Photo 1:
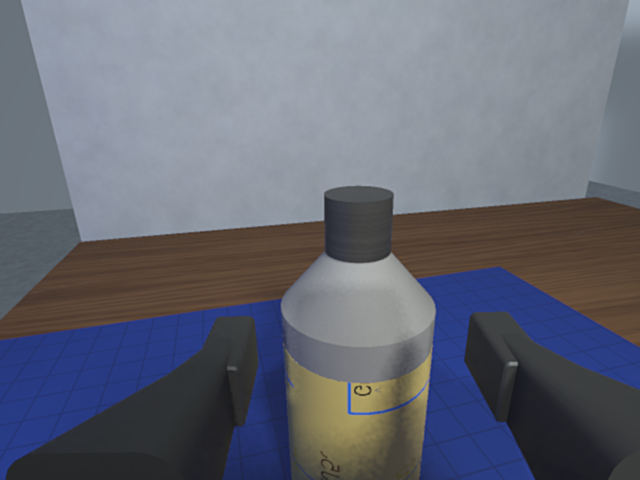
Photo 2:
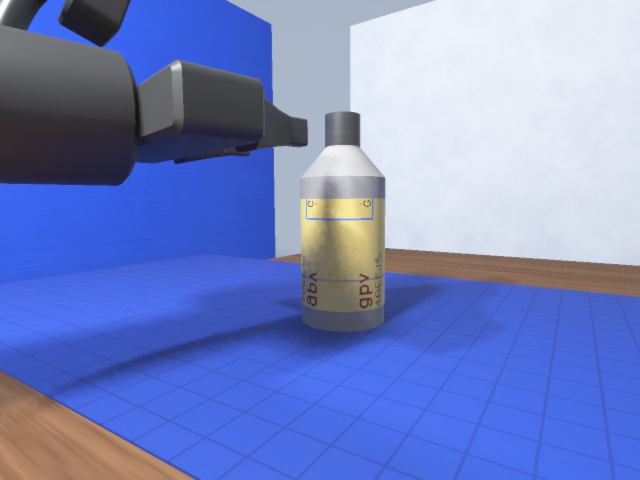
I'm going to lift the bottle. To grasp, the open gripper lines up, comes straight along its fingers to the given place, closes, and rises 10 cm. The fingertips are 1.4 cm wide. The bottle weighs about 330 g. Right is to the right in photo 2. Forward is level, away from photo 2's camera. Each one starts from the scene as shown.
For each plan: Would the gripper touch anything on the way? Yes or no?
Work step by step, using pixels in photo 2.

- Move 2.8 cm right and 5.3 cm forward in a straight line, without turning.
Path of the gripper's tip: (272, 139) to (313, 149)
Height above the table: 13.9 cm to 13.9 cm
After 4.9 cm, a finger hits the bottle at (332, 154).
Answer: Yes

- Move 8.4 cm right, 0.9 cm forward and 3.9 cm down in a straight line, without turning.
Path of the gripper's tip: (272, 139) to (390, 195)
Height above the table: 13.9 cm to 10.0 cm
After 4.5 cm, a finger hits the bottle at (304, 177).
Answer: Yes

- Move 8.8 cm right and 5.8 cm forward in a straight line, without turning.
Path of the gripper's tip: (272, 139) to (385, 149)
Height above the table: 13.9 cm to 13.9 cm
After 9.5 cm, the body of the gripper hits the bottle at (322, 161).
Answer: Yes
